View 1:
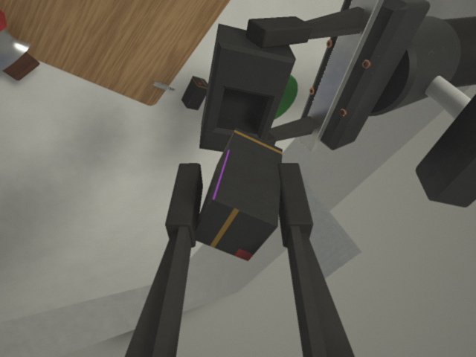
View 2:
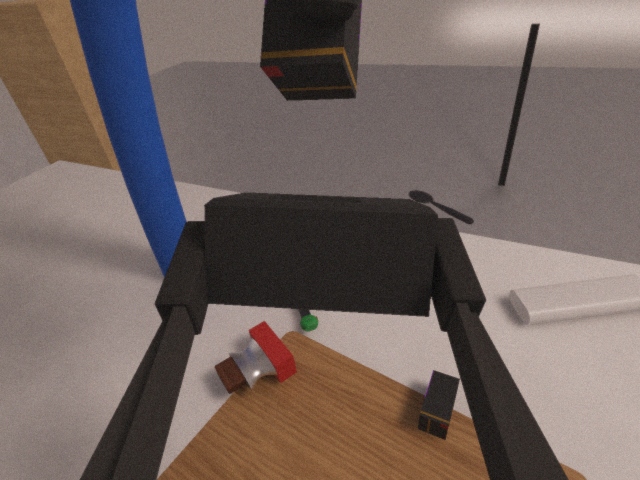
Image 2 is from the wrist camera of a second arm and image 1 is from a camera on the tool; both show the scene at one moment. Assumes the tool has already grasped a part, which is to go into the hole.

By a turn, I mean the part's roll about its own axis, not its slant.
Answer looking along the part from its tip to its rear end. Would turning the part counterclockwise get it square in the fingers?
No
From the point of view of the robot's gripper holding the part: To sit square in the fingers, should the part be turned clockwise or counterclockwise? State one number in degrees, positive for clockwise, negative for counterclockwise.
-24
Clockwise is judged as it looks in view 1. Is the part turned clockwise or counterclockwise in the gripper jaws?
Clockwise
